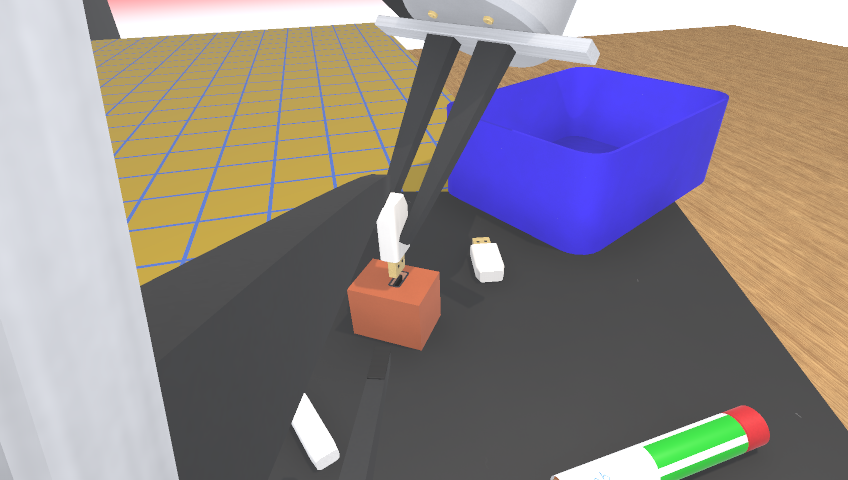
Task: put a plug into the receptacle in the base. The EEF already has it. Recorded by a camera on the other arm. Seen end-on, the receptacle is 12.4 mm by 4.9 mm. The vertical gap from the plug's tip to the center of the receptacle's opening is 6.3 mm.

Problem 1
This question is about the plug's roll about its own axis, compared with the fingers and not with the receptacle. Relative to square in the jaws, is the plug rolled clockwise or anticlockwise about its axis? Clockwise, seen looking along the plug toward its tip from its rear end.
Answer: anticlockwise
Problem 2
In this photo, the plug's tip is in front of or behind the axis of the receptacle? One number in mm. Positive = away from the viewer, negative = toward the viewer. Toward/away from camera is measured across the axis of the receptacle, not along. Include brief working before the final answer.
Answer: Tip at [397, 271], receptacle at [398, 278]
Gap along the axis ≈ 6.3 mm
Pushed straight in, it lands at [398, 280]
Its miss has a component of 1.9 px toward the viewer
Scale that way ≈ 1.12 px/mm
Offset = 1.9 / 1.12 = 1.7 mm
Answer: -1.7
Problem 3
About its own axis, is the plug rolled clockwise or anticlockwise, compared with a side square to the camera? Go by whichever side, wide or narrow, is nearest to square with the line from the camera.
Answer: clockwise
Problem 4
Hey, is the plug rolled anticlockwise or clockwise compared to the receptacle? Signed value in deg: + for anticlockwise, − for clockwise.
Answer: 1
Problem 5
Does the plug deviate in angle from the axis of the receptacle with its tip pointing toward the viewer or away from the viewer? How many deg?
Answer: 0 deg
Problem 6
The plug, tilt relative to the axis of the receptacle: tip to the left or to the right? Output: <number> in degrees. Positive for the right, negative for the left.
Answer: 0
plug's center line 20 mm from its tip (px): [394, 239]
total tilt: 0 deg
